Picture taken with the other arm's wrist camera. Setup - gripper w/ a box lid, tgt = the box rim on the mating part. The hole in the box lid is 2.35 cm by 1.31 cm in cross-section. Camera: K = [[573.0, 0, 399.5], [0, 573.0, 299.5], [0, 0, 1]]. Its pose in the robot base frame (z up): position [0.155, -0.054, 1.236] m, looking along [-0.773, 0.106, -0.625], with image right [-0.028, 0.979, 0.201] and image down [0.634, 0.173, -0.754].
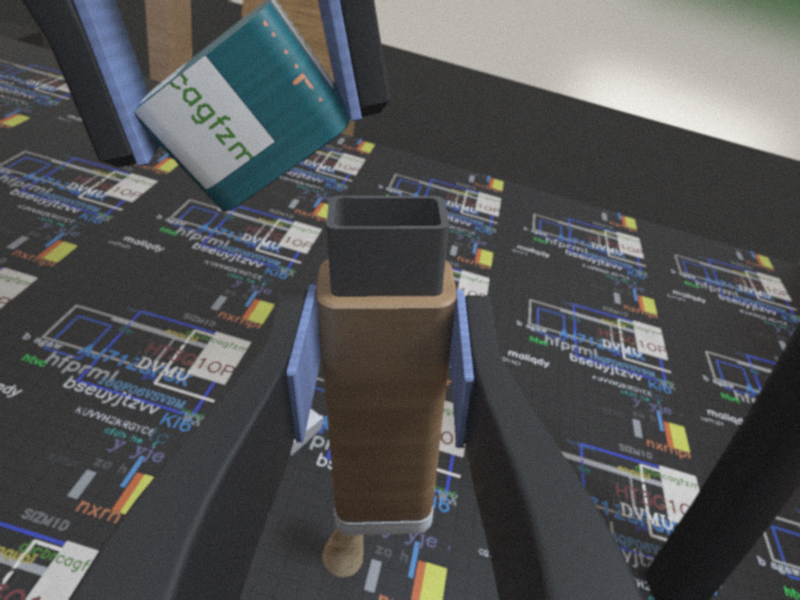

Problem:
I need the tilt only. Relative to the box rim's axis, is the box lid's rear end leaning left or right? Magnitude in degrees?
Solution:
Left, 34°
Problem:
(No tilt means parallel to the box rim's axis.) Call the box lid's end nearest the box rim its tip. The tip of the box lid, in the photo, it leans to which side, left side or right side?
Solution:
right
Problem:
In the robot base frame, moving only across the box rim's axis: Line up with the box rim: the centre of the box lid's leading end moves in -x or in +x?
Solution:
-x
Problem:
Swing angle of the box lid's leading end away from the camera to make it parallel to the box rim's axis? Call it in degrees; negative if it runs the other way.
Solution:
+5
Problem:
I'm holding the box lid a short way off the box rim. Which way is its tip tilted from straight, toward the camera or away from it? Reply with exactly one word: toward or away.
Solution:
toward
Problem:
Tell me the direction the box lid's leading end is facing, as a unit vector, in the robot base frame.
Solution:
[0.00, 0.70, -0.72]
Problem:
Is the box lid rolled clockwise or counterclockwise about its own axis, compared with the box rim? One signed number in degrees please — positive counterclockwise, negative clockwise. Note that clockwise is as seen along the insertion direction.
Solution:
+6
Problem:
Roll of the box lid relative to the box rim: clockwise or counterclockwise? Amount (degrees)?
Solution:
Counterclockwise, 6°
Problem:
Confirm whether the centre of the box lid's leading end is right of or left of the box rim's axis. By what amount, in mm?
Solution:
Left, 17.3 mm
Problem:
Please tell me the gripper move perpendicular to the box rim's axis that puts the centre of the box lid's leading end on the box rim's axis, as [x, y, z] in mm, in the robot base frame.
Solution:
[-1.5, 17.0, 3.0]
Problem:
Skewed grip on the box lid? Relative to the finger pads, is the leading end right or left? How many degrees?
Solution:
Right, 25°
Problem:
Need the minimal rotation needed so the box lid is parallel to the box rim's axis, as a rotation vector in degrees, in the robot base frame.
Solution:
[-34, 0, 0]
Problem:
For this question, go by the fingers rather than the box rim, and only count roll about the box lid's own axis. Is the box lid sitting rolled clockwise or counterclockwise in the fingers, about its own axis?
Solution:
Clockwise
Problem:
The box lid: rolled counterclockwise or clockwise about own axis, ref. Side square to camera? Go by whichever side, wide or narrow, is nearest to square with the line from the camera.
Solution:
Clockwise
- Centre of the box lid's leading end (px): [286, 156]
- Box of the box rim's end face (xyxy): [325, 195, 450, 228]
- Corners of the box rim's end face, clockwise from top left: [329, 195], [443, 196], [450, 228], [325, 228]
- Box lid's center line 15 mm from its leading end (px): [225, 81]
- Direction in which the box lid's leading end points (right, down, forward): [0.54, 0.66, 0.52]
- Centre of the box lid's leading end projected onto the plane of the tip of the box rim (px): [292, 212]
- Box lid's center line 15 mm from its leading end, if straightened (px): [276, 66]
